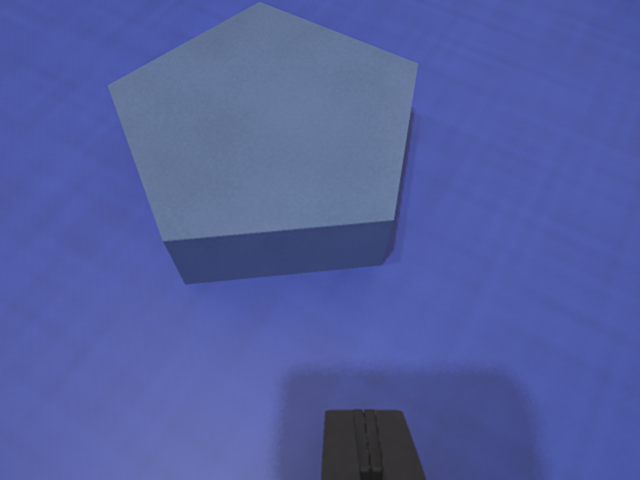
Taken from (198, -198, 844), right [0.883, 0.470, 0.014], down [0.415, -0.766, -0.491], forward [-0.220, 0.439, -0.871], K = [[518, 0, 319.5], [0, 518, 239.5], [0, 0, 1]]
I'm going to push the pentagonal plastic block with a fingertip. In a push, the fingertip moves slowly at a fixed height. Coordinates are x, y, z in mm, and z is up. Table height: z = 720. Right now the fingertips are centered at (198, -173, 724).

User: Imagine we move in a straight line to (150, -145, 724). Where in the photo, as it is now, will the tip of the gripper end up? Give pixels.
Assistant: (245, 231)

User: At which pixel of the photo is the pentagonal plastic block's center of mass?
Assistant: (272, 141)

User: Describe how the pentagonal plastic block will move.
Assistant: It slides, and turns clockwise by about 10° (seen from above).

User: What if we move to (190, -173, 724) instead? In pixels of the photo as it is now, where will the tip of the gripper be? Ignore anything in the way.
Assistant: (329, 398)
